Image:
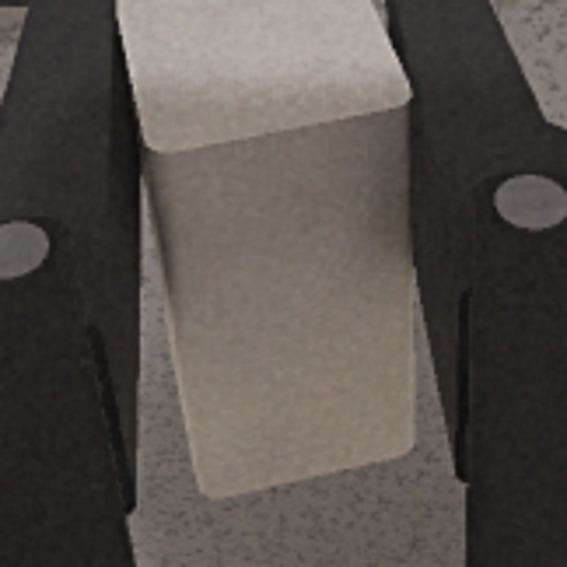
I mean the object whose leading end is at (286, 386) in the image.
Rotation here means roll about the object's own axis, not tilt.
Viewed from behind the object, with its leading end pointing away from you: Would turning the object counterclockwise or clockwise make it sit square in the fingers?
clockwise

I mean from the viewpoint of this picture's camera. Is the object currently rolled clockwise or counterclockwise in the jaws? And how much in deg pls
counterclockwise, 9 degrees
